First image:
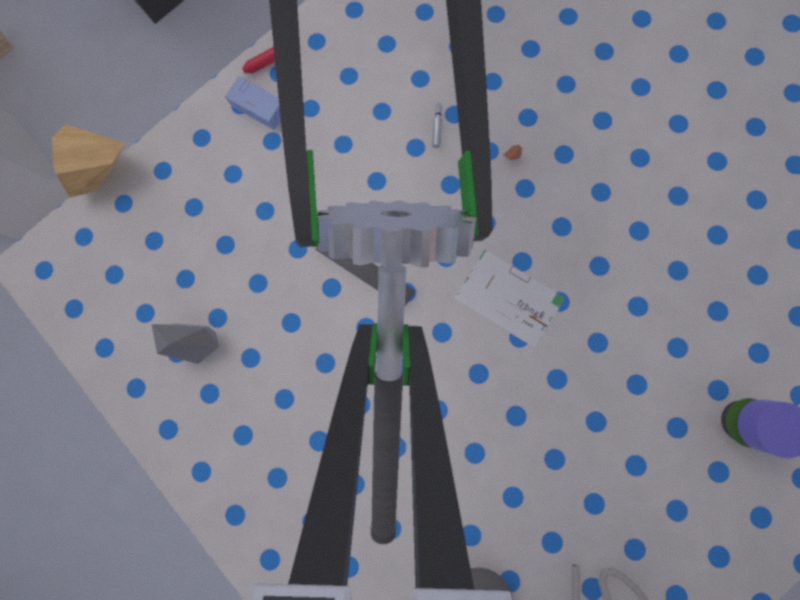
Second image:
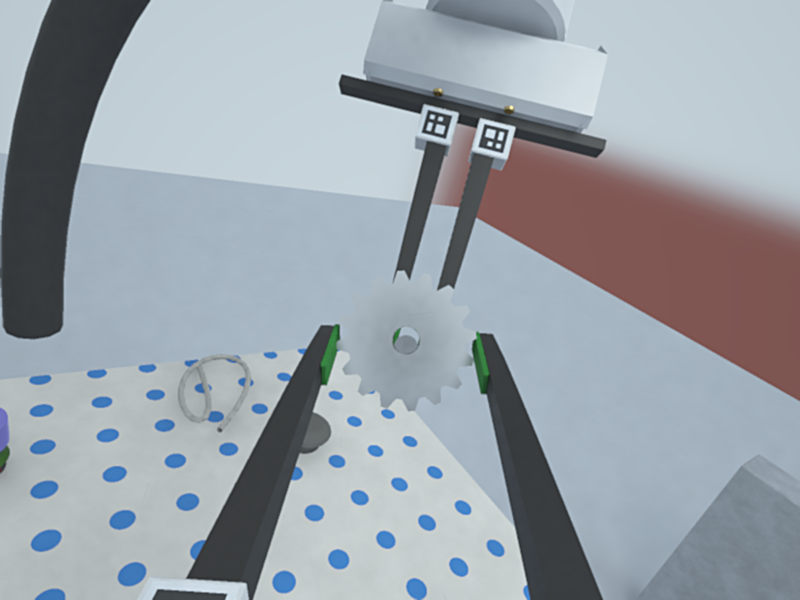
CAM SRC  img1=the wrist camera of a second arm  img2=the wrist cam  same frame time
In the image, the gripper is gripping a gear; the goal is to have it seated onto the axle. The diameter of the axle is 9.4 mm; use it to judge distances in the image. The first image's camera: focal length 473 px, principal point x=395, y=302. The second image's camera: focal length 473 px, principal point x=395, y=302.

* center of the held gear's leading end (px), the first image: x=395, y=245
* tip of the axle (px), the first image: x=392, y=268
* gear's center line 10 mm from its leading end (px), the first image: x=396, y=214
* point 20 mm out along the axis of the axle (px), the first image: x=394, y=209
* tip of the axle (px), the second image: x=406, y=347
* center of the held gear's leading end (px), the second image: x=406, y=339
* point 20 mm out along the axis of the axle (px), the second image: x=406, y=345
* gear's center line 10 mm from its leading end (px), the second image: x=406, y=340
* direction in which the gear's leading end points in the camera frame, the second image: [0.02, 0.07, 1.00]
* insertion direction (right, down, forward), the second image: [0.02, 0.13, 0.99]
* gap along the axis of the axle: 8.9 mm
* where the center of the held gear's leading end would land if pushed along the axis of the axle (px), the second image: x=406, y=340
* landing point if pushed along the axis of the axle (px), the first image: x=394, y=270

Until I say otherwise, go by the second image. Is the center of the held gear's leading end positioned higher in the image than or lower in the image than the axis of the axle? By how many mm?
higher, 2.4 mm

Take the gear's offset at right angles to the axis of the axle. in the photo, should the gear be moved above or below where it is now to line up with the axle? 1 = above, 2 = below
2

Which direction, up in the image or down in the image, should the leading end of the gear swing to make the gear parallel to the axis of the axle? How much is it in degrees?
down, 3.4°
